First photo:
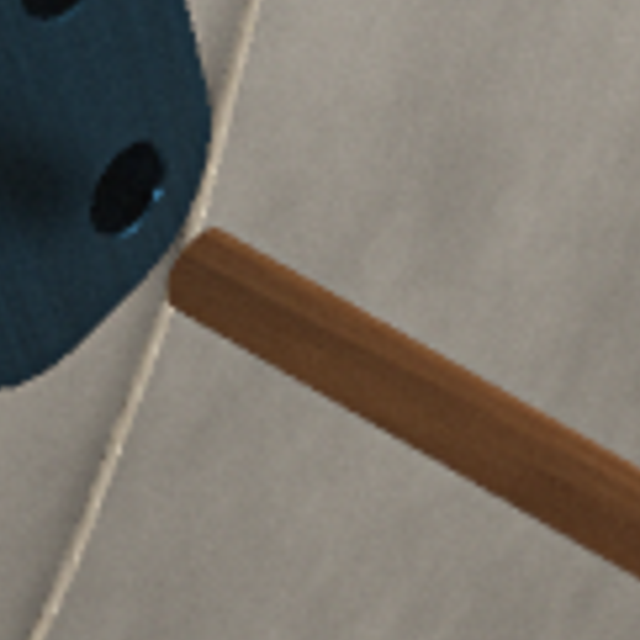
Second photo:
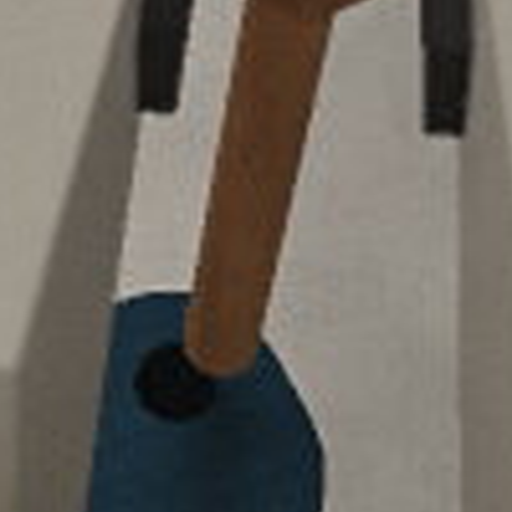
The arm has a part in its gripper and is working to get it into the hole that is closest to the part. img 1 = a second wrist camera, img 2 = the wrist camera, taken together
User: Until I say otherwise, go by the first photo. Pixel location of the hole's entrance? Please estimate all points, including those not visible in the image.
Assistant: (129, 190)

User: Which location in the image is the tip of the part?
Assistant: (197, 268)

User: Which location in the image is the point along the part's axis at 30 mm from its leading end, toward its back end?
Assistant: (552, 473)

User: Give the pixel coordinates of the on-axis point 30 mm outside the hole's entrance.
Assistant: (488, 371)

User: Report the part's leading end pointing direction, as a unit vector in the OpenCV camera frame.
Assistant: [-0.86, -0.47, 0.21]

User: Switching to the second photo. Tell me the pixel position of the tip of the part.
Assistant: (220, 341)

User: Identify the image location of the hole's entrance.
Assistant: (177, 380)

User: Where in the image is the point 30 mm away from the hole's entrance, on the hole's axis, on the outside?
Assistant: (192, 186)

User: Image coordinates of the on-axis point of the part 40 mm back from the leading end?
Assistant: (277, 63)

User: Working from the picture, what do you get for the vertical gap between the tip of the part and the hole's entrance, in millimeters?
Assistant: 6.3 mm

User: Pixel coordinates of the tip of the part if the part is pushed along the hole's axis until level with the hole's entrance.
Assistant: (217, 378)

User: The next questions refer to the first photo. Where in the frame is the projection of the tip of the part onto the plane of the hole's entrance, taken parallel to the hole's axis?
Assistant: (126, 232)

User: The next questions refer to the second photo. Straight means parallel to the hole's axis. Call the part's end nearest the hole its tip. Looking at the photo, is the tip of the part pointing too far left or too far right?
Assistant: It's pointing too far left.

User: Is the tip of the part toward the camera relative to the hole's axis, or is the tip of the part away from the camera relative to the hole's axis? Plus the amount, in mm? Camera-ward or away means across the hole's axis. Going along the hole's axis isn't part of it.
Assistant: Away, 0.6 mm

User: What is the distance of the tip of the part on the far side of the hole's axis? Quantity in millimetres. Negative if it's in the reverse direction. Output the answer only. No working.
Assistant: 0.6

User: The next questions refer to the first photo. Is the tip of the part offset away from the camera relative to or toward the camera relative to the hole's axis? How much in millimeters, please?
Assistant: Away, 2.2 mm

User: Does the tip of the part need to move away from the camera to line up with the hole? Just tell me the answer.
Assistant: No

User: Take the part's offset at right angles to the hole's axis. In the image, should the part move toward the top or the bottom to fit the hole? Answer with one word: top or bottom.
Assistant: top

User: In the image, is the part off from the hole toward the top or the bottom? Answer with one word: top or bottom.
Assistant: bottom

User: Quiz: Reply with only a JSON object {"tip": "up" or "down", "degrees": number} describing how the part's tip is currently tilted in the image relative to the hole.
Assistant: {"tip": "up", "degrees": 3}

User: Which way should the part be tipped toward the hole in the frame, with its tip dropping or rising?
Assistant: dropping
